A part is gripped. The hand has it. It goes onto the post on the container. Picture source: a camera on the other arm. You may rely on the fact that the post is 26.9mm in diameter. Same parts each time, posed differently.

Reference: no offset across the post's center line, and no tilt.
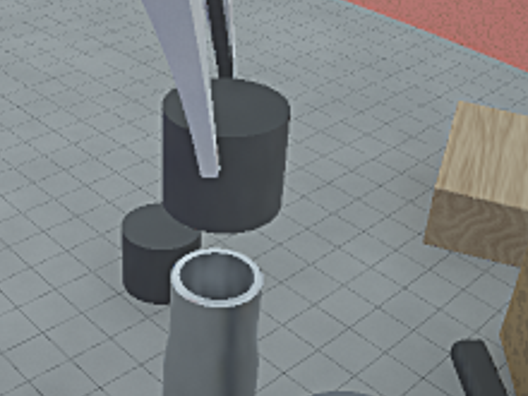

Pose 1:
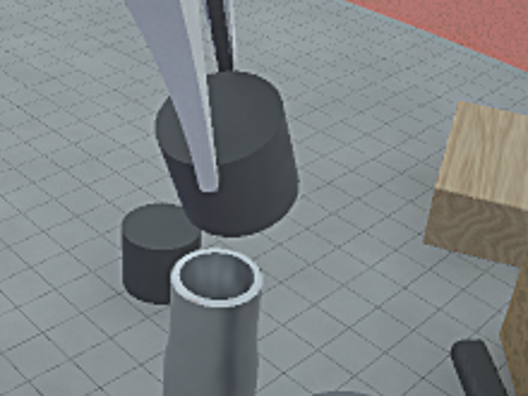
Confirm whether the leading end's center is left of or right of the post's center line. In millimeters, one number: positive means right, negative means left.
4.8

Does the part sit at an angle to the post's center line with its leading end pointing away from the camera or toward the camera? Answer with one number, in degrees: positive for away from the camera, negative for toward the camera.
17
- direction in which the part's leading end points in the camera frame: [0.30, 0.65, 0.70]

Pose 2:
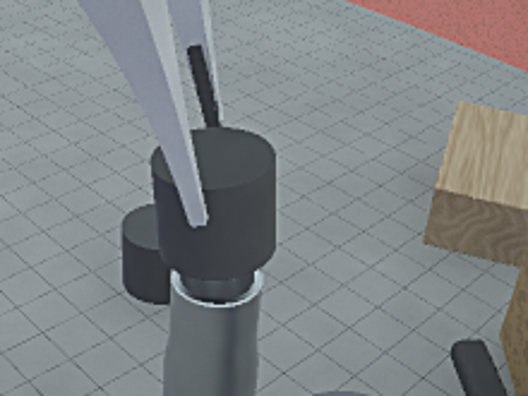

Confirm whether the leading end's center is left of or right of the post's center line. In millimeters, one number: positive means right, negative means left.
-0.3

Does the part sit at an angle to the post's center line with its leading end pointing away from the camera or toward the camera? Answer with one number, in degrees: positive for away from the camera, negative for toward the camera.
-1
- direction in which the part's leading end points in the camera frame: [0.11, 0.86, 0.50]

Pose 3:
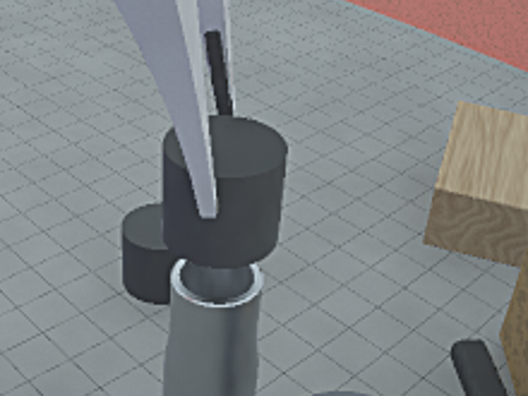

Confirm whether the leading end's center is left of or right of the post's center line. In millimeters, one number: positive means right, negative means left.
0.0

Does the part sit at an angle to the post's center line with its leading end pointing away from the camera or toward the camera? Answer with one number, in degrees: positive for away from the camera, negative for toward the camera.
0
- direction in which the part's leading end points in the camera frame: [0.02, 0.85, 0.53]

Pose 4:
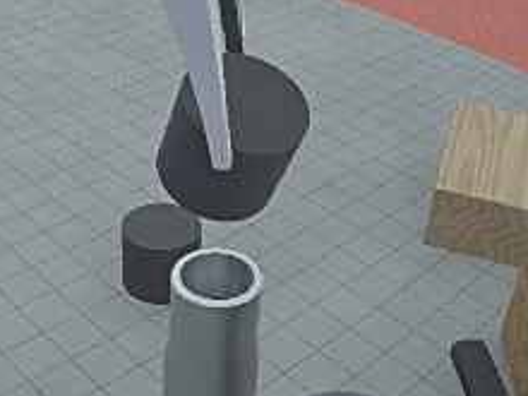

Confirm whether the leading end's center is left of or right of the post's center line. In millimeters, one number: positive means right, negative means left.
-2.0

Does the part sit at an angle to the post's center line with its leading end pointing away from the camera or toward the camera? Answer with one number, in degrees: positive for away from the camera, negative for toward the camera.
20
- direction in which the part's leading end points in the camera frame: [-0.17, 0.59, 0.79]

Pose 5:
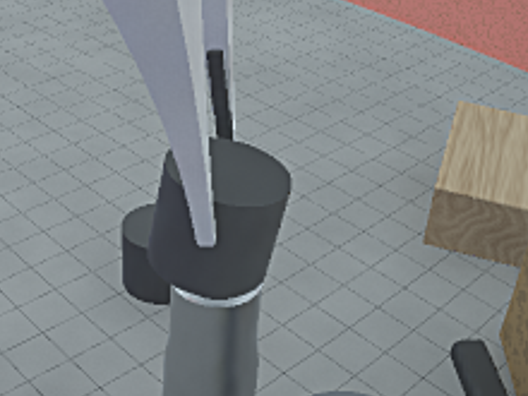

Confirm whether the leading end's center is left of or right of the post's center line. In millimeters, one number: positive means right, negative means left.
-3.1

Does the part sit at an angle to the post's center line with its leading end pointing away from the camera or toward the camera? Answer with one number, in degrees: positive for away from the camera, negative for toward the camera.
-2
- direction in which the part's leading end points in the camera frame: [-0.13, 0.84, 0.52]

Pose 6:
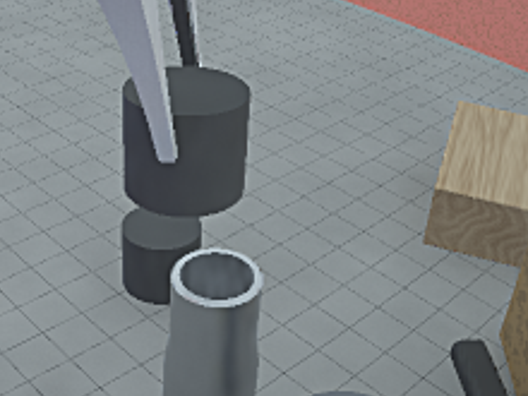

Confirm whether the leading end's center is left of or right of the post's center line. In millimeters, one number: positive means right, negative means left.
-10.4

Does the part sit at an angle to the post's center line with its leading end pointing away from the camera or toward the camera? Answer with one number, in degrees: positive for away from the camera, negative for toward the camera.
-3
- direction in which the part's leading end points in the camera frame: [0.01, 0.88, 0.48]

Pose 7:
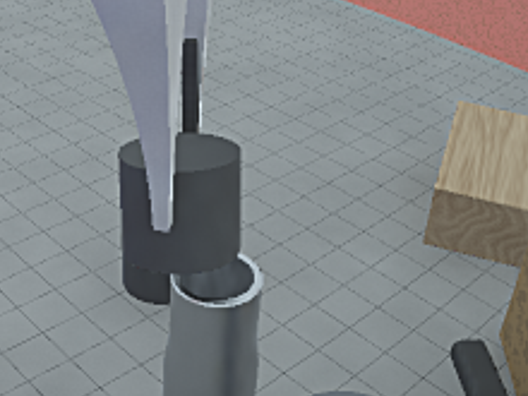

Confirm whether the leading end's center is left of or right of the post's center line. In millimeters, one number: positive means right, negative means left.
-10.5

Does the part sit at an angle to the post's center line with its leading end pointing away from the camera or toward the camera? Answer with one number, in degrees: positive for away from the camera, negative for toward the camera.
-12
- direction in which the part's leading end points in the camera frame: [0.05, 0.94, 0.34]
